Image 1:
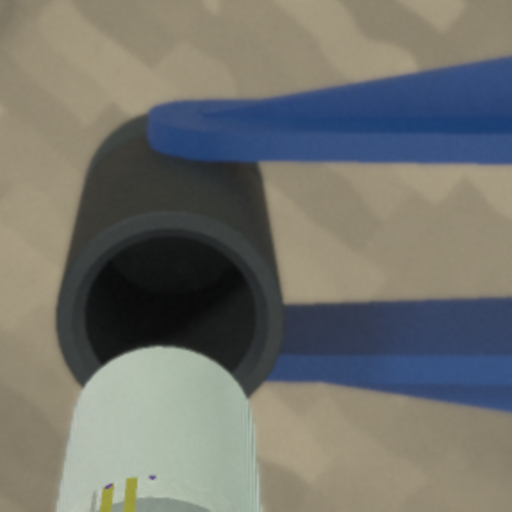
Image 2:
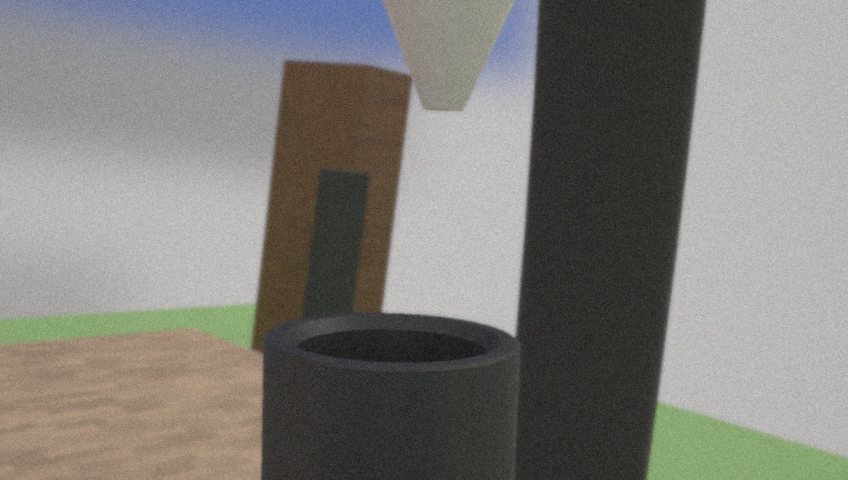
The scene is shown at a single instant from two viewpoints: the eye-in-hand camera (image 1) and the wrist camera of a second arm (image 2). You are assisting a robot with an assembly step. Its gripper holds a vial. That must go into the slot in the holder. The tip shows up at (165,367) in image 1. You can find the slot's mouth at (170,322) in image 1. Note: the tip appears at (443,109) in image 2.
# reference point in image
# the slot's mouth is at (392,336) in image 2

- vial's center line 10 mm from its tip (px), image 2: (446,24)

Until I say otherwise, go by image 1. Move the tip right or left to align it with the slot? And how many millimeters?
right, 0.4 mm
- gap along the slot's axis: 27.4 mm
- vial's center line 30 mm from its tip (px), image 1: (159,488)
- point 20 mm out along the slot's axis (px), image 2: (397,171)
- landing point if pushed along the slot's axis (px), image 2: (434,336)

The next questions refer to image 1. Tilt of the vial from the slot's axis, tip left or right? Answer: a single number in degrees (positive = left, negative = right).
0
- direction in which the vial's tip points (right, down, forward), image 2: [-0.04, 0.99, 0.10]
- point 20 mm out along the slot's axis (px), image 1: (168,383)

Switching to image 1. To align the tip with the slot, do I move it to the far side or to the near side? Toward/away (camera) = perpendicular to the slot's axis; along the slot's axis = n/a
far side

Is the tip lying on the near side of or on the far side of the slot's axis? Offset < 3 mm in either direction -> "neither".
near side
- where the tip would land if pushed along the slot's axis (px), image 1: (168,285)
